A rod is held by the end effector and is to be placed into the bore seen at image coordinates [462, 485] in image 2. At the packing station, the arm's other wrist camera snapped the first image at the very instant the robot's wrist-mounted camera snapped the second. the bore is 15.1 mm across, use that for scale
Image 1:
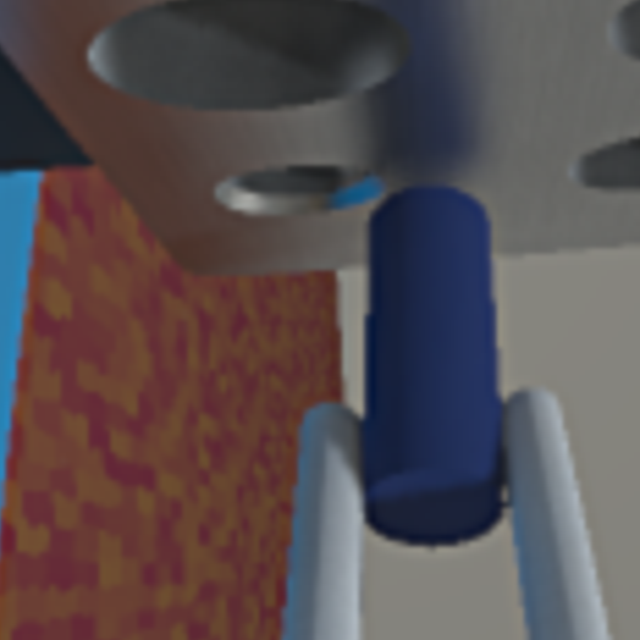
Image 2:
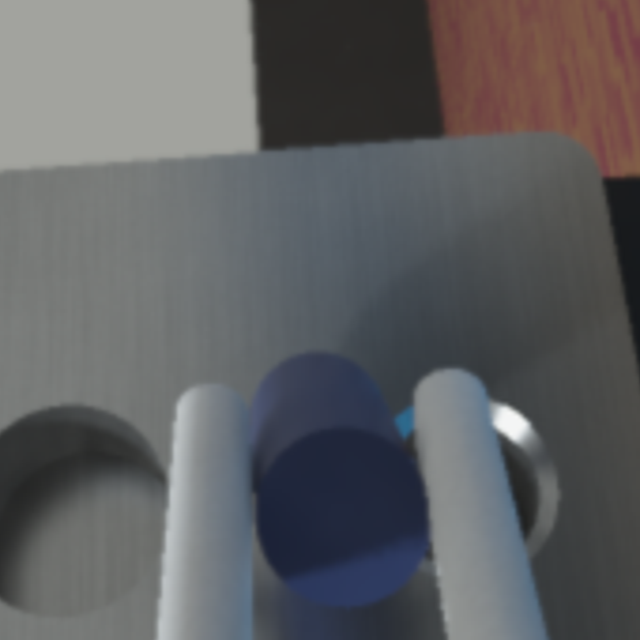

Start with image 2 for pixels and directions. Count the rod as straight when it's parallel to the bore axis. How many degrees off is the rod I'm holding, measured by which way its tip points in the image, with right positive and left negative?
-6°
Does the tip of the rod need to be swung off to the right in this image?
Yes.
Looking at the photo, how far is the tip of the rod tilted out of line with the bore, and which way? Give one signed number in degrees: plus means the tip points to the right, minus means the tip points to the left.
-6°
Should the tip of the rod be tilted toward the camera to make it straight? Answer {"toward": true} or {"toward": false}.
{"toward": true}
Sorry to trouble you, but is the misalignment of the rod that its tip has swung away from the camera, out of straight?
Yes
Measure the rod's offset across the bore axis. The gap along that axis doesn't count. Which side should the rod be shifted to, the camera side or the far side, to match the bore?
The camera side, 5 mm.
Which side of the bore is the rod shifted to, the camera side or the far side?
The far side, 5 mm.
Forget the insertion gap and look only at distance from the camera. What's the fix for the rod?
Move it toward the camera.
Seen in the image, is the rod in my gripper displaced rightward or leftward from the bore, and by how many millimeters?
Leftward, 14 mm
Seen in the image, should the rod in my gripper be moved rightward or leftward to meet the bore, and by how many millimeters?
Rightward, 14 mm
